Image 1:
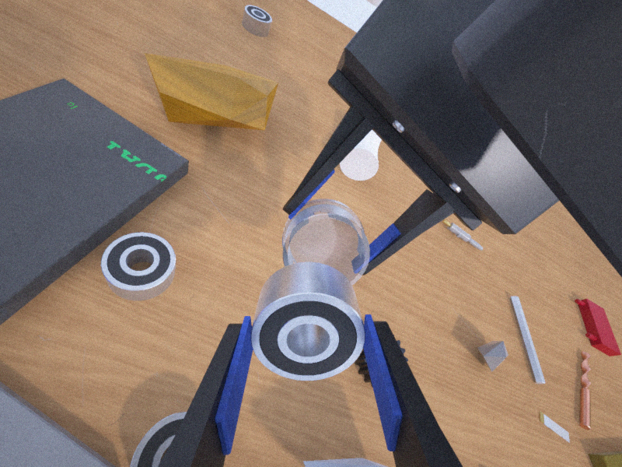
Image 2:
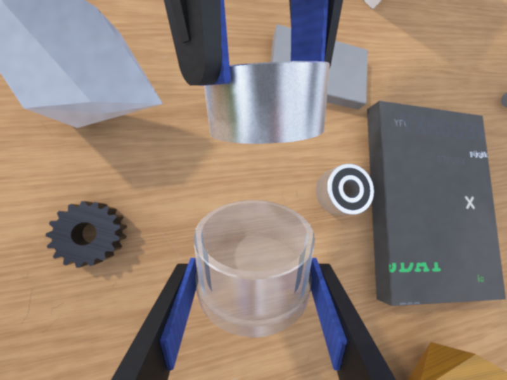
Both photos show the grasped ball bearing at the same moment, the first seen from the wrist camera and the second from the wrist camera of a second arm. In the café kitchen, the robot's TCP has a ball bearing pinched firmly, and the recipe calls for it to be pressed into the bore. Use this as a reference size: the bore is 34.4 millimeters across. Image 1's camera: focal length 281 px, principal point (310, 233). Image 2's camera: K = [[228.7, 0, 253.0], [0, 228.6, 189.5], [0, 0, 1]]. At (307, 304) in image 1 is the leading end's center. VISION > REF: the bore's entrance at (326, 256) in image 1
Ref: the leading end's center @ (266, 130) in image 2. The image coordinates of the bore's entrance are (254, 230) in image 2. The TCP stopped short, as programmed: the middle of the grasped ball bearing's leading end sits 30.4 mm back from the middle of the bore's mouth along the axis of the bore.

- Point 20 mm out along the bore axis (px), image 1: (330, 277)
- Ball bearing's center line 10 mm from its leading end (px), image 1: (308, 324)
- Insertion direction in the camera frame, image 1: [-0.02, -0.32, 0.95]
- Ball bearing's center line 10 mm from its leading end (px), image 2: (265, 94)
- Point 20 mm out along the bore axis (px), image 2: (255, 174)
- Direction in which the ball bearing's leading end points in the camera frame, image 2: [0.05, 0.91, 0.42]
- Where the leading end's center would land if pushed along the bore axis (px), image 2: (263, 213)
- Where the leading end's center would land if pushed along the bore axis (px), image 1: (306, 266)
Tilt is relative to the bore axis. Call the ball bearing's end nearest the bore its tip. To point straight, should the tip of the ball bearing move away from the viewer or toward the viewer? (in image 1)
away
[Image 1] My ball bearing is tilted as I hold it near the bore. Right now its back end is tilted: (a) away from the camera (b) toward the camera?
a
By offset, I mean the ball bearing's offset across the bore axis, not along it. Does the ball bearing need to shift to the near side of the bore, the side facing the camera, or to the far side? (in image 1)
near
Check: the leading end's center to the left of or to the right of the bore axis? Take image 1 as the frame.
Left
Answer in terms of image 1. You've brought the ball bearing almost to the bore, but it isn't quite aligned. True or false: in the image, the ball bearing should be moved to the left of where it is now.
False
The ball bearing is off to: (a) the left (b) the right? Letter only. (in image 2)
b
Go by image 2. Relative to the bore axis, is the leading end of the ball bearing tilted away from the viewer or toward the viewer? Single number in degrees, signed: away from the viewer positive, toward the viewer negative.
-3.7
